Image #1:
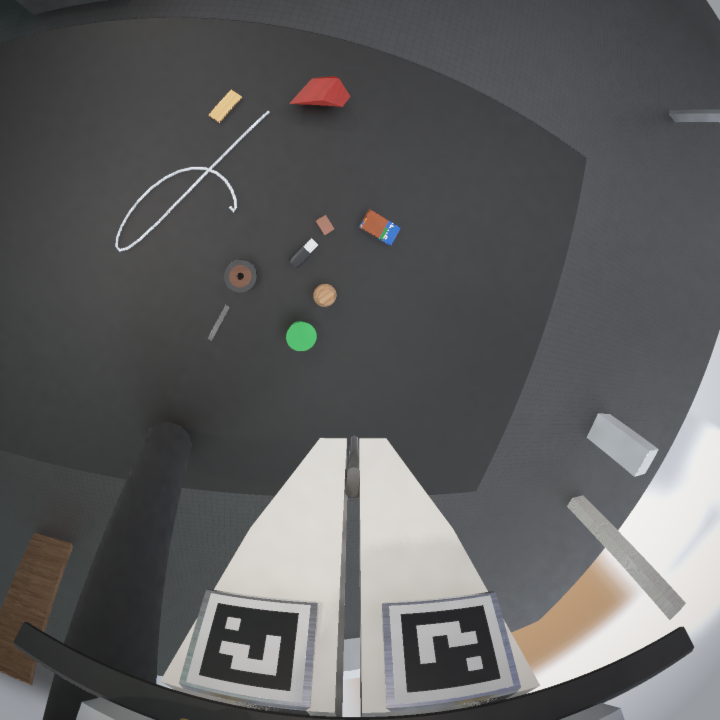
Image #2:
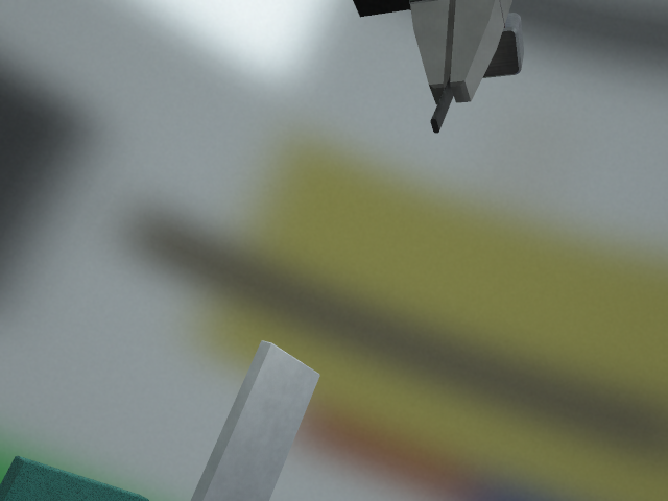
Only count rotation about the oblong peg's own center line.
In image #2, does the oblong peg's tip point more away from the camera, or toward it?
toward
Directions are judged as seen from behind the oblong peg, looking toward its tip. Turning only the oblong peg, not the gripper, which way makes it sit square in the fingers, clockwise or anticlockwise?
anticlockwise
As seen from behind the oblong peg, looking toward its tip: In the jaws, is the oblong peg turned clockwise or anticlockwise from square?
clockwise
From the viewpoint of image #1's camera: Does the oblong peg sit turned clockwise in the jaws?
yes
